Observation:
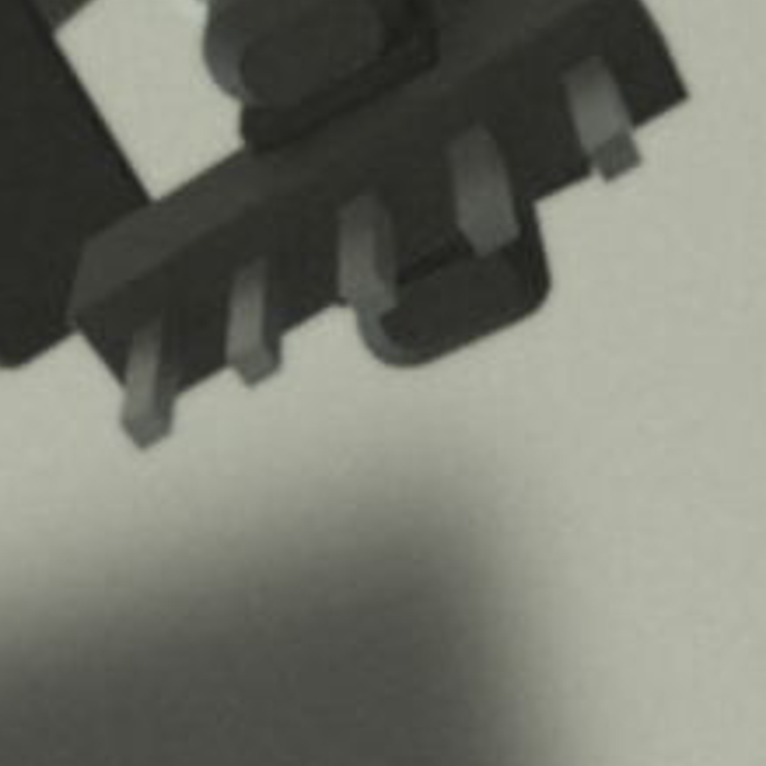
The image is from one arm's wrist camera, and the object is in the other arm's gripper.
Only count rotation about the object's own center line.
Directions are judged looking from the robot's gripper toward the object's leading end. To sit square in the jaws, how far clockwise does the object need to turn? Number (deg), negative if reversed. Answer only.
-5
